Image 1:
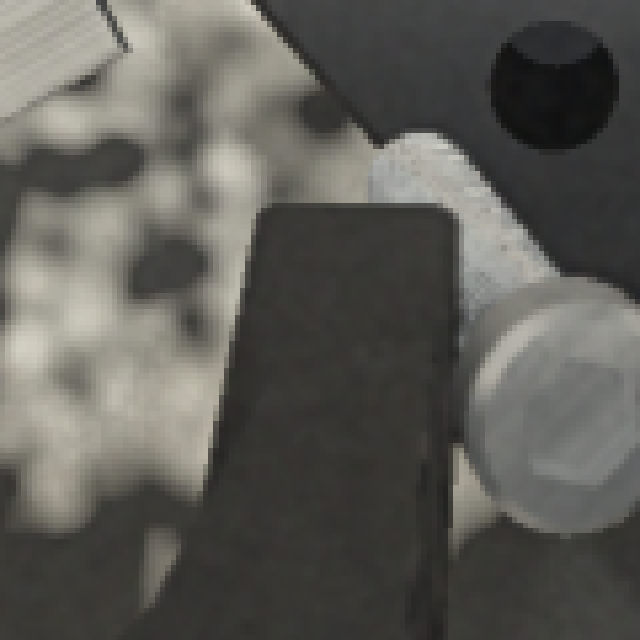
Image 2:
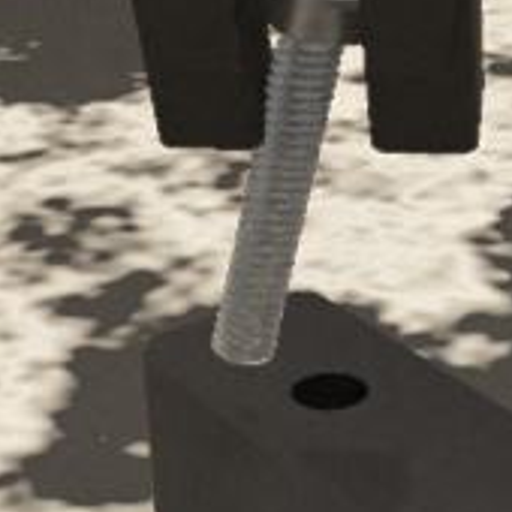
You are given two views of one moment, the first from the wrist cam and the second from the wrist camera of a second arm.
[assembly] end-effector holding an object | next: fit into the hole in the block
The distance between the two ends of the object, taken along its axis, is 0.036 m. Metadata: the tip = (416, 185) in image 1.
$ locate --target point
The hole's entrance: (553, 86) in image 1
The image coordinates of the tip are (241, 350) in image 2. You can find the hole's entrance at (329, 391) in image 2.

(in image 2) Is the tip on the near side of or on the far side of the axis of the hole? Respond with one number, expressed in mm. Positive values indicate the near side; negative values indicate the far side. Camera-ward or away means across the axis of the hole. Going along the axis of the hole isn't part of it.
2.7
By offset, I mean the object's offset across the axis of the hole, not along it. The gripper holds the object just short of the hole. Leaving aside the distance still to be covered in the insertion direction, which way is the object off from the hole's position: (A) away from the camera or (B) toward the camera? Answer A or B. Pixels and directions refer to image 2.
B
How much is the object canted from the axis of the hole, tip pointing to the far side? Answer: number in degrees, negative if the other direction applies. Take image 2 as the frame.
3
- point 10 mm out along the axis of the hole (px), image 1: (552, 128)
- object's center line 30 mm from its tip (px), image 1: (545, 369)
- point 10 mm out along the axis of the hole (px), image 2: (326, 297)
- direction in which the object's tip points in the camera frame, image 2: [-0.21, 0.85, 0.49]
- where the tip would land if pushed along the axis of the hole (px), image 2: (245, 408)
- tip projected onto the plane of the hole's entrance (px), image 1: (422, 156)
